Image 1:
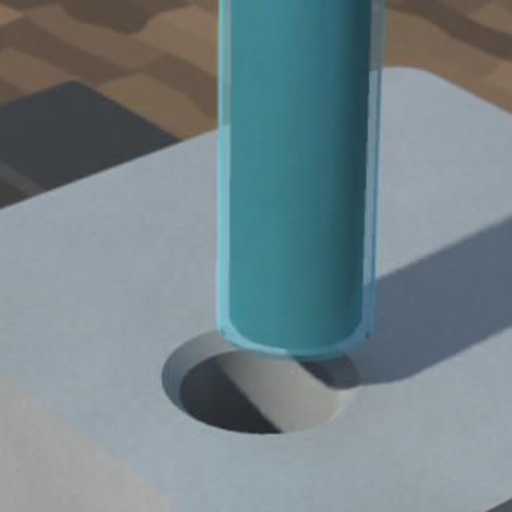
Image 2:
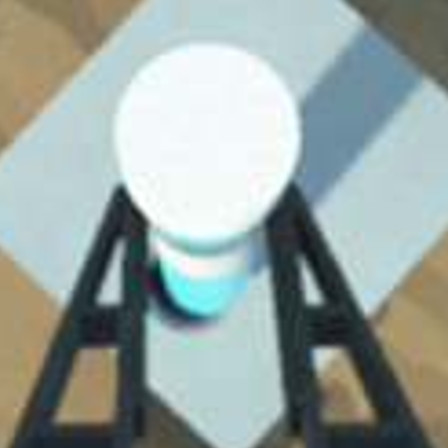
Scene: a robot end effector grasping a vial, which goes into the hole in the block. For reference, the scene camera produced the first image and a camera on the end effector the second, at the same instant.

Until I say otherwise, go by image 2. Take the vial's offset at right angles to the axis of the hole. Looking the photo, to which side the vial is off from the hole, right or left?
Right

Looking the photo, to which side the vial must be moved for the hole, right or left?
Left

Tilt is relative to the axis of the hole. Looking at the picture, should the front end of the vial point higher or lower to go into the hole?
higher

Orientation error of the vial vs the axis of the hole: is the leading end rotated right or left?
right

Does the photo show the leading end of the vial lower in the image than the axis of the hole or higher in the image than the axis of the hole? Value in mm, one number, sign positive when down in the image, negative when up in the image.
-1.8

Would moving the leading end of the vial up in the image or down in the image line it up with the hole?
down
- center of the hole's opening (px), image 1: (260, 377)
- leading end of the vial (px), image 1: (294, 333)
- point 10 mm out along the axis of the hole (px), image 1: (263, 288)
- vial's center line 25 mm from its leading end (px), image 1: (299, 81)
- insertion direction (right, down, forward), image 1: [-0.02, 0.84, 0.54]
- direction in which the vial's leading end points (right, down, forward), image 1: [-0.01, 0.92, 0.40]
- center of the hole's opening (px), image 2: (189, 281)
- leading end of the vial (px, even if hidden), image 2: (206, 272)
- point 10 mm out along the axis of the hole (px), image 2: (191, 283)
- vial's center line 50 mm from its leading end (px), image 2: (206, 231)
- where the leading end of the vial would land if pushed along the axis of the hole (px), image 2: (205, 271)
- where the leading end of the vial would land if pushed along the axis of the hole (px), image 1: (293, 370)

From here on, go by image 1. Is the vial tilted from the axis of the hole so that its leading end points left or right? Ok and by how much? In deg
right, 1 degree

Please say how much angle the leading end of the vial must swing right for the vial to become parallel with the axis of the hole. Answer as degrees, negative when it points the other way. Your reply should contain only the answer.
-1
